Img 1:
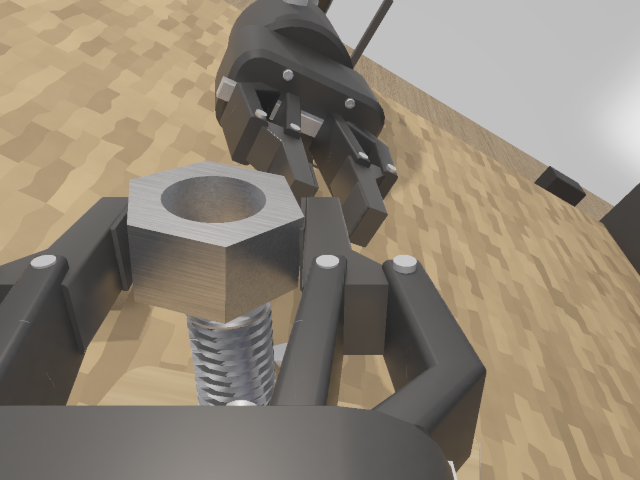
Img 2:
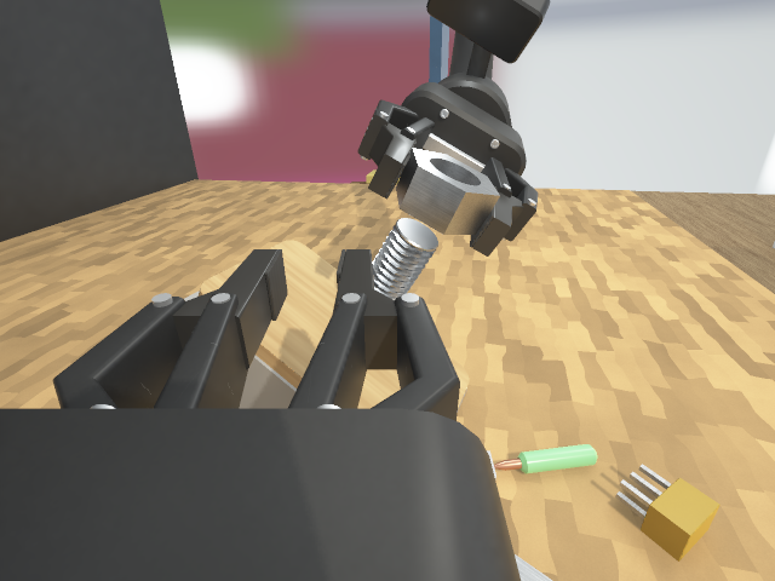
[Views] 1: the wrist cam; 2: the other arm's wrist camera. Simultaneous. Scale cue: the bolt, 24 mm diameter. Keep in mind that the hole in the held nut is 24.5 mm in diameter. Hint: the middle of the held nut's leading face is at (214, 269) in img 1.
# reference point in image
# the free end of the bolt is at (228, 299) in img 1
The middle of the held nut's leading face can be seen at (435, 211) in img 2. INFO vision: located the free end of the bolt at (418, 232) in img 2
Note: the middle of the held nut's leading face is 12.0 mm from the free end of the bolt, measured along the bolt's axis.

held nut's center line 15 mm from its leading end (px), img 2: (449, 182)
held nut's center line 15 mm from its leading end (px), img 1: (214, 217)
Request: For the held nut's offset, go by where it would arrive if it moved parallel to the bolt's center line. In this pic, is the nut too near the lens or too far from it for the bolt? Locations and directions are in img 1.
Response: Too near
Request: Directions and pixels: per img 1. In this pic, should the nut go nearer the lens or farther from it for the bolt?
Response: Farther
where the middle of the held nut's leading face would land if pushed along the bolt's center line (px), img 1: (218, 307)
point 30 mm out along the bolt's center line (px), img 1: (218, 198)
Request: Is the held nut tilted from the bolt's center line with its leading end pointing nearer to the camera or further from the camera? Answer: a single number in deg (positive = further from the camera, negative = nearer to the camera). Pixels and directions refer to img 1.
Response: +4.0
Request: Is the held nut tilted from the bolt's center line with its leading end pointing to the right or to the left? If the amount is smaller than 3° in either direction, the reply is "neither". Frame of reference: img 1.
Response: left
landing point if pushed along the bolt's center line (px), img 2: (422, 231)
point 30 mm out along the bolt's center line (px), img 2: (451, 179)
